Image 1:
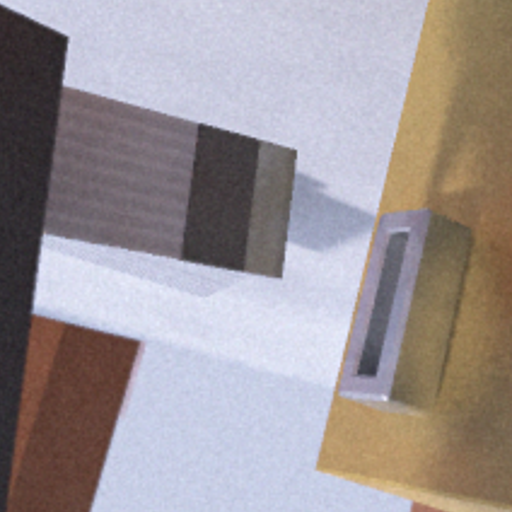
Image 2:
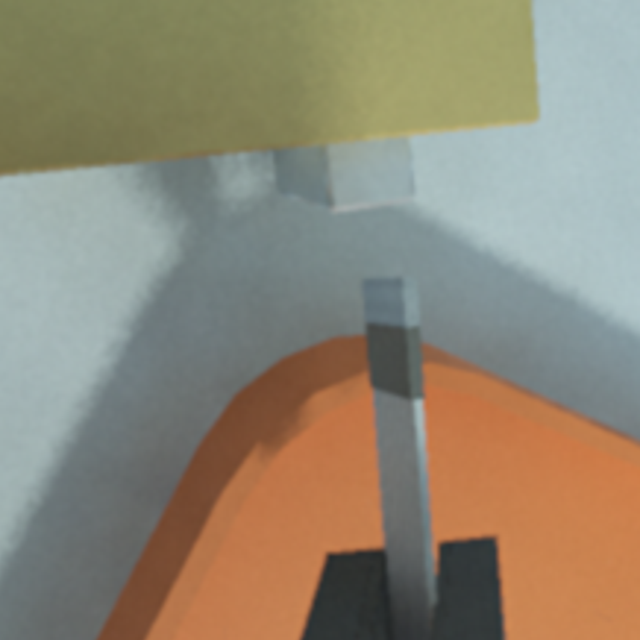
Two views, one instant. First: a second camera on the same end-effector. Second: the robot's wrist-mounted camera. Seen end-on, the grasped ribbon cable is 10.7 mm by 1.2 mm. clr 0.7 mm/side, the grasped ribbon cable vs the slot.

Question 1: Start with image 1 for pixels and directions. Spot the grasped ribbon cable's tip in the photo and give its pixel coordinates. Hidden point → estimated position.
[285, 213]

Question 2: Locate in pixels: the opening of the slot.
[381, 301]

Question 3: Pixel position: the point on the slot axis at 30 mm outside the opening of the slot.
[57, 166]

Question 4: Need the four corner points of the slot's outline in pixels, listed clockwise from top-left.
[387, 231], [407, 230], [374, 374], [354, 373]

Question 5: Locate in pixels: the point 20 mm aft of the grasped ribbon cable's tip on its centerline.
[75, 164]

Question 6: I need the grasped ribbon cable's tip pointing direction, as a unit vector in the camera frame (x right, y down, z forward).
[0.78, 0.21, 0.59]

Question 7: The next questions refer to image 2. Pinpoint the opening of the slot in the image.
[341, 197]

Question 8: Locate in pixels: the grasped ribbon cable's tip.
[387, 277]

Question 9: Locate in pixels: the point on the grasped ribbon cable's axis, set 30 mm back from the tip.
[412, 624]

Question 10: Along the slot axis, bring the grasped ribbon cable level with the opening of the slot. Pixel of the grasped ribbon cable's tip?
[378, 186]

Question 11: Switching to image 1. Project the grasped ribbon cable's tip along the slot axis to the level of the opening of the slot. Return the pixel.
[359, 246]

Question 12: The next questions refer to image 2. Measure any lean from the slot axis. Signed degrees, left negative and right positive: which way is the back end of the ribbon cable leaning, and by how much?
-2.1°

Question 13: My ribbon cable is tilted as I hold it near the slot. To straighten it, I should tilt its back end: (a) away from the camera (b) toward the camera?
a

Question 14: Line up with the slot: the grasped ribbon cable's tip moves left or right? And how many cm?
left, 0.30 cm

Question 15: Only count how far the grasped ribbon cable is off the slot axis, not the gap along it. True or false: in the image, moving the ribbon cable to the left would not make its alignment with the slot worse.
True

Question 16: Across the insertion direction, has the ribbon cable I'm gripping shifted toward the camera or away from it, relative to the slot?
It has shifted away from the camera.

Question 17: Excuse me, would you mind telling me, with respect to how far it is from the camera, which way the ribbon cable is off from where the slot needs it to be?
Too far from the camera
